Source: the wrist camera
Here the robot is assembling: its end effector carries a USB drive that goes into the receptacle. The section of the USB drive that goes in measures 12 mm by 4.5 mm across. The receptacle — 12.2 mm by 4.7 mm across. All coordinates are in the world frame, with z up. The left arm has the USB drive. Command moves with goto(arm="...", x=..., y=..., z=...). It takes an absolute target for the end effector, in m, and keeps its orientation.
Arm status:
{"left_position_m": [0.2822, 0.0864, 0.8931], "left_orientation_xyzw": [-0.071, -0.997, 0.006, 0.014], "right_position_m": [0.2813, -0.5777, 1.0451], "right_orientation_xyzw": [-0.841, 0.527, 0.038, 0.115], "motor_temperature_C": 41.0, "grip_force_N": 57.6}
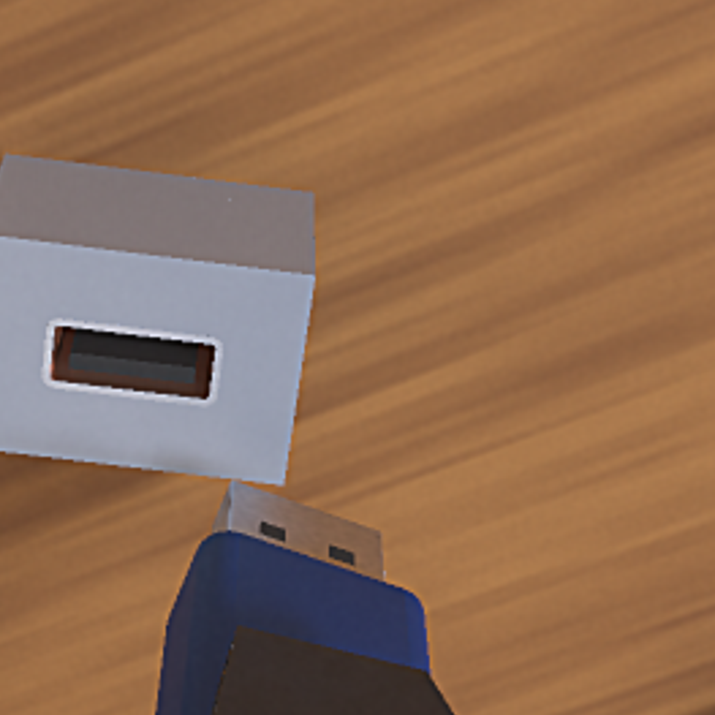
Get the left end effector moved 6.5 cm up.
goto(arm="left", x=0.2822, y=0.0864, z=0.9581)
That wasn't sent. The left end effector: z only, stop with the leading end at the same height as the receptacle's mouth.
goto(arm="left", x=0.2822, y=0.0864, z=0.8868)
